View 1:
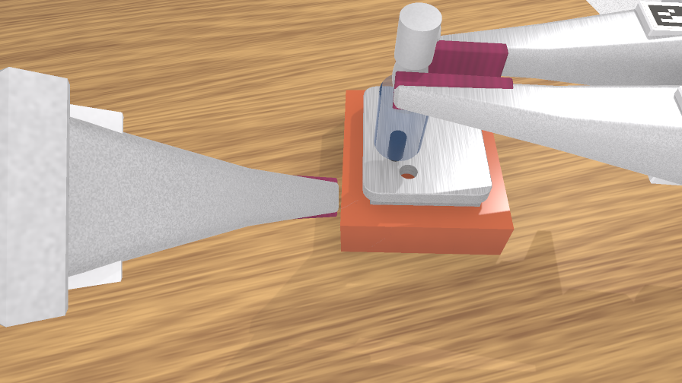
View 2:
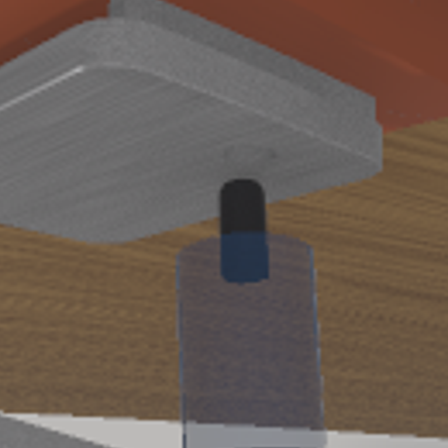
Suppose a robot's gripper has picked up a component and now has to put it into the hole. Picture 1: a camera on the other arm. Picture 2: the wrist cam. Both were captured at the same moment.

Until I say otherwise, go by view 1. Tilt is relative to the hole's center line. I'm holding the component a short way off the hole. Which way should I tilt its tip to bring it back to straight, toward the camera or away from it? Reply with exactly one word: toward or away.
toward
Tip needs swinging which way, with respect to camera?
Toward the camera.
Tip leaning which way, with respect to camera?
Away from the camera.
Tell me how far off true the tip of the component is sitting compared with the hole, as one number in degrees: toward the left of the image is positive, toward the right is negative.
2°
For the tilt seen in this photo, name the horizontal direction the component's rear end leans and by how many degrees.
Right, 2°
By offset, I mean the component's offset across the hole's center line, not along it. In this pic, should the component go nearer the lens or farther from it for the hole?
Nearer
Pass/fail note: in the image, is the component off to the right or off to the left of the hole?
Off to the left
